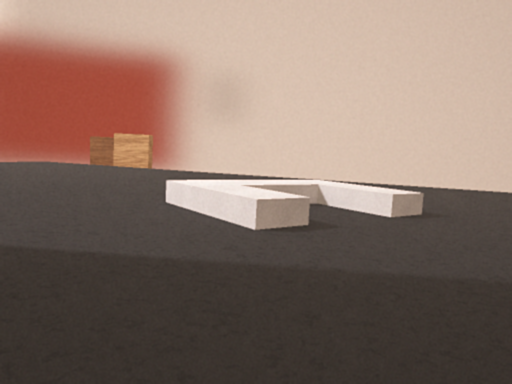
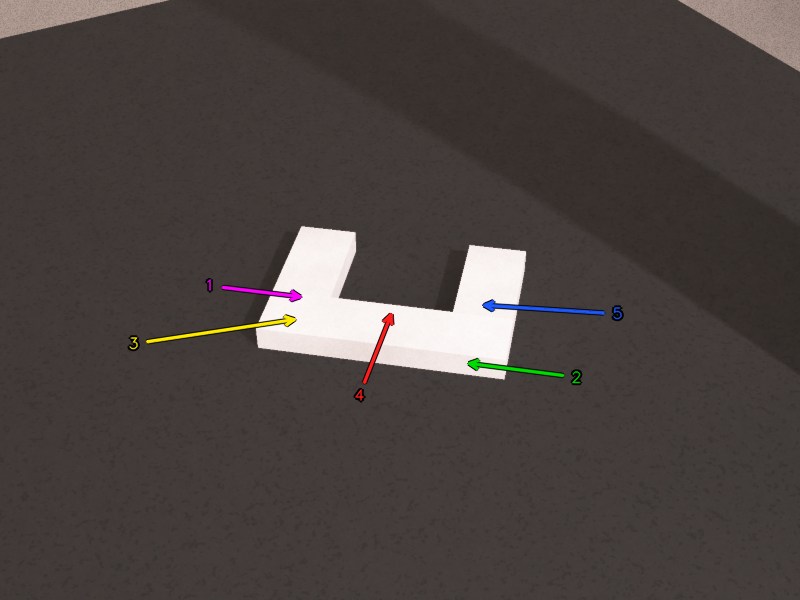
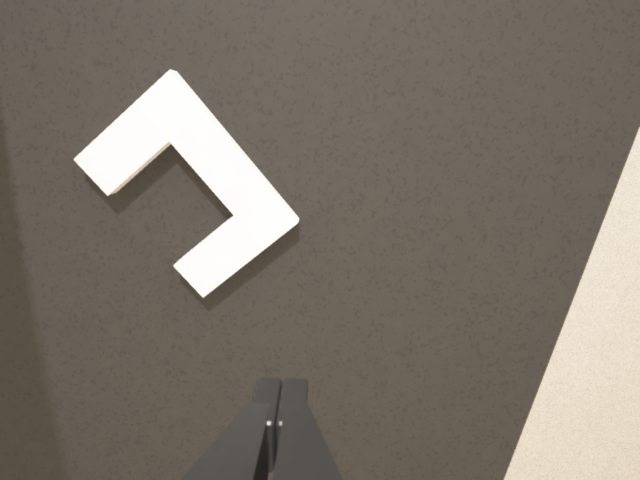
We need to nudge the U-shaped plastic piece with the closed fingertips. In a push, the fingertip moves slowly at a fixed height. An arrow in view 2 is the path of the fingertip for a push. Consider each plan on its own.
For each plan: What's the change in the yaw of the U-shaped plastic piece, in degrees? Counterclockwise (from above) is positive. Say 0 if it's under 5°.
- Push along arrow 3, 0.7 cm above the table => 0
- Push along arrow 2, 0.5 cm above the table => -10
